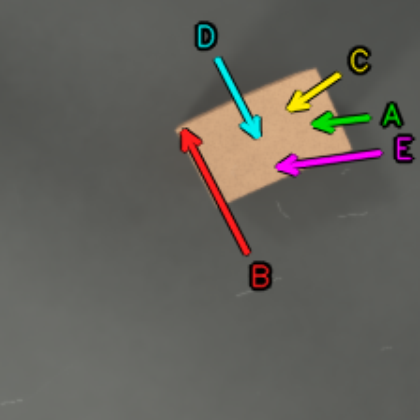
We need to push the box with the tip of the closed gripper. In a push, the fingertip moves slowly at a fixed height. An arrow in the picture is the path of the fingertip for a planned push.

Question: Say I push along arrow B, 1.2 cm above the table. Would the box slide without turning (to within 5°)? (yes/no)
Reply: no
